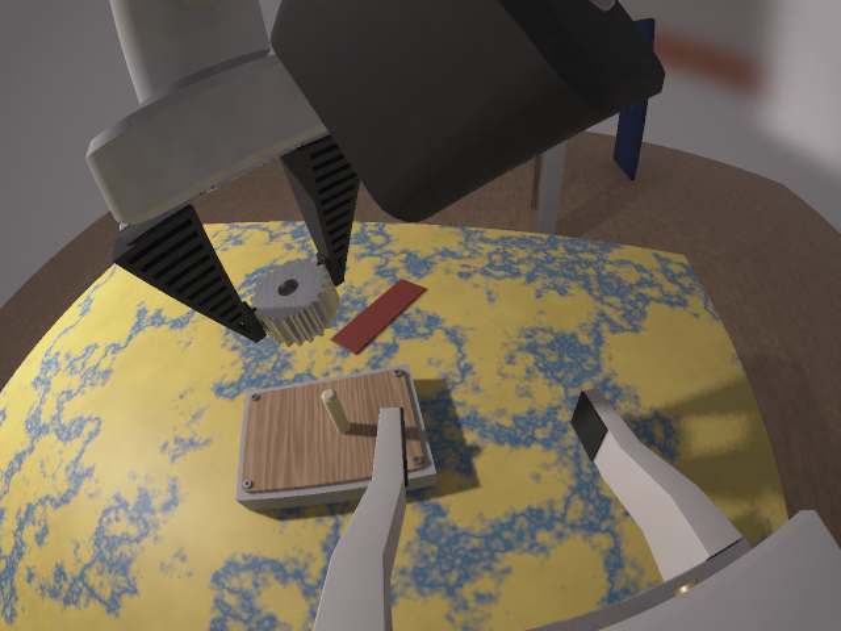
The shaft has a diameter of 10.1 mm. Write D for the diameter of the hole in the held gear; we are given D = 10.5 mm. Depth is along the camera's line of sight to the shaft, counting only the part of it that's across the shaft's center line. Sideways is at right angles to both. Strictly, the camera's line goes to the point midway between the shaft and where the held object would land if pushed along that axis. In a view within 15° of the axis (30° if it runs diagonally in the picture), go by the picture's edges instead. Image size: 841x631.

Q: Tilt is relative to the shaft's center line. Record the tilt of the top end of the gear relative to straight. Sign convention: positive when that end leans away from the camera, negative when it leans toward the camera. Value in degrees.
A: -6°
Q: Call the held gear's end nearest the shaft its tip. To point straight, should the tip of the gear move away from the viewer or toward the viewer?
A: toward
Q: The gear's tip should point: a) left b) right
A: a
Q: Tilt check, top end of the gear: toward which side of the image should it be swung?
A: Right
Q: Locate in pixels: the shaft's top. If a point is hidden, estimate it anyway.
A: (328, 393)
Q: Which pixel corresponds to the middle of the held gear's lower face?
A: (302, 313)
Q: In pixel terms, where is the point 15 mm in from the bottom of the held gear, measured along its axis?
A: (291, 293)
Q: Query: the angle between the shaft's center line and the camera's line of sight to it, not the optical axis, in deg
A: 39°
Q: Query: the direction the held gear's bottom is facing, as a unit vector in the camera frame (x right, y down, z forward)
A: [0.12, 0.63, 0.77]
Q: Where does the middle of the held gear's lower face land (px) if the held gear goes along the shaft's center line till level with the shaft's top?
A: (332, 390)
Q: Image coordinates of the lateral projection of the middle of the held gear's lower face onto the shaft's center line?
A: (297, 317)
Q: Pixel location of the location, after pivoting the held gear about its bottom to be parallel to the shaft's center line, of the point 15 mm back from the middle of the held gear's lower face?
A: (294, 289)
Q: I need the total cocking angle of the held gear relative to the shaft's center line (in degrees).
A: 9°
